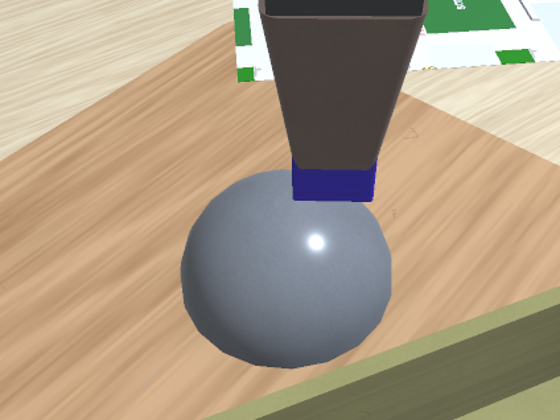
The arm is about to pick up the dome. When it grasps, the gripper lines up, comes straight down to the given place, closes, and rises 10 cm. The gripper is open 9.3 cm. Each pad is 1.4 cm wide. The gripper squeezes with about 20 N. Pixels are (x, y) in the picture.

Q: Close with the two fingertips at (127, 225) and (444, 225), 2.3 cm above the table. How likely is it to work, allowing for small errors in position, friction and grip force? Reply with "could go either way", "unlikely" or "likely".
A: unlikely
